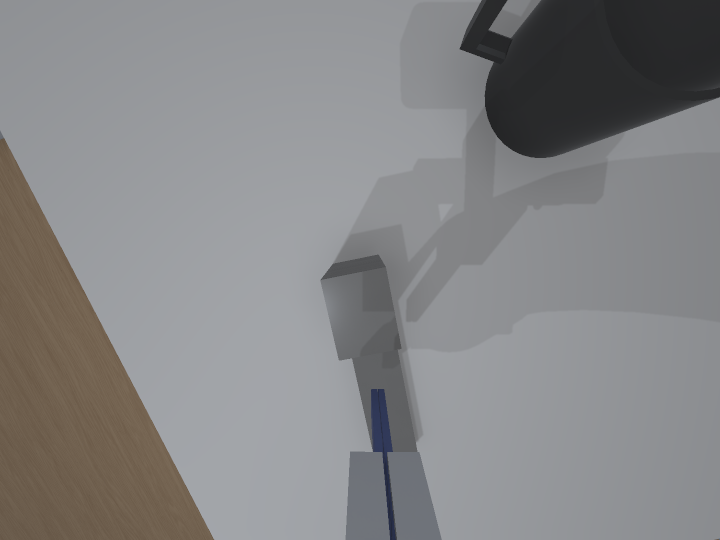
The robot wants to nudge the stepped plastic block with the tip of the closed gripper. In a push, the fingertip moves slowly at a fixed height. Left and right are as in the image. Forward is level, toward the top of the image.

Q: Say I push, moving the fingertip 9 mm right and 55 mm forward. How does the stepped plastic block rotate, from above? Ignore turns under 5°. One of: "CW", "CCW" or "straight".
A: CCW

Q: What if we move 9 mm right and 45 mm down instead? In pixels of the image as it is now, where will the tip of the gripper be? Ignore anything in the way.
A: (384, 365)

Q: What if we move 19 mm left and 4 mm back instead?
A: (348, 406)
